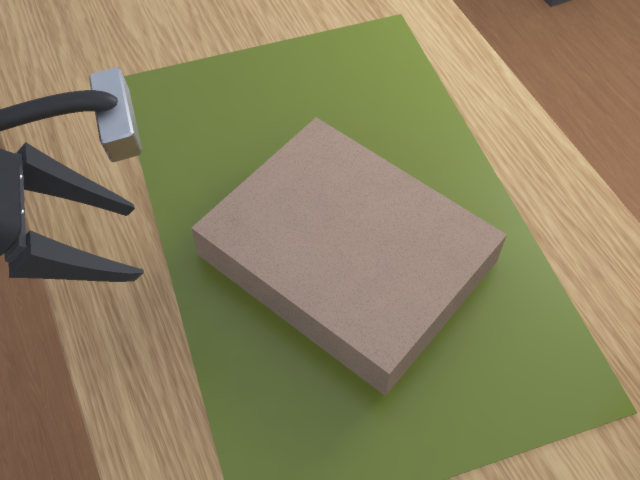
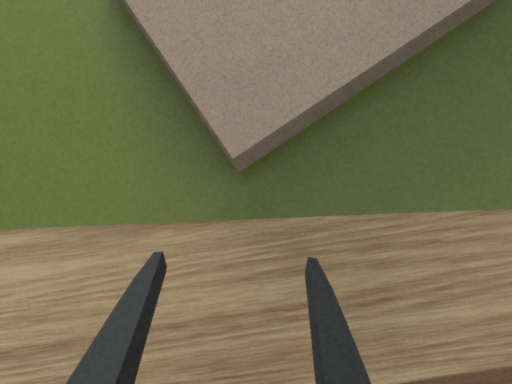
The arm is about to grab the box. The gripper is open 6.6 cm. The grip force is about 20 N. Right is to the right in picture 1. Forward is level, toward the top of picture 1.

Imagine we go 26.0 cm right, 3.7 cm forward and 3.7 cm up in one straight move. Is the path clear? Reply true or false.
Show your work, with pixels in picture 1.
Path of the gripper's tip: (135, 242) to (439, 181)
Height above the table: 4.3 cm to 8.0 cm
Nothing is in the way.
Answer: true
